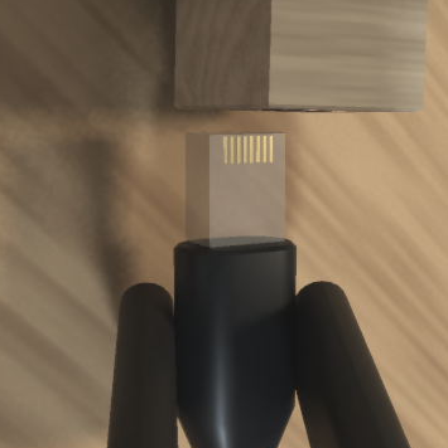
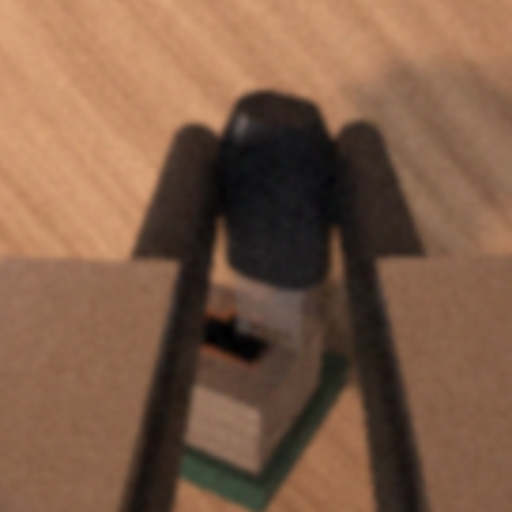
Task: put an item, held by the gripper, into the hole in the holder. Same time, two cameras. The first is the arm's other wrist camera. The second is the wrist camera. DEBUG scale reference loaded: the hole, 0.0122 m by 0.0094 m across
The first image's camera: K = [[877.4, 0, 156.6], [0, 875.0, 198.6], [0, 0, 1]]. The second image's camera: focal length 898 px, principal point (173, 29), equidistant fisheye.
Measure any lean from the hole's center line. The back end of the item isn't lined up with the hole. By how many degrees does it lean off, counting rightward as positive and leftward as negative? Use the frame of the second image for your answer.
-2°
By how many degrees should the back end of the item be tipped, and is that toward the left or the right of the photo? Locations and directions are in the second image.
2°, toward the right.
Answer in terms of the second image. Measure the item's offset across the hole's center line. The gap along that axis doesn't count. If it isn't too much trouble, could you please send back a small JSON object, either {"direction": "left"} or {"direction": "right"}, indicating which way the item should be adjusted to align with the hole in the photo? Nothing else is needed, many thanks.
{"direction": "left"}
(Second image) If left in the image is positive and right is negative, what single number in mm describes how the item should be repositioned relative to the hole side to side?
+7.8 mm
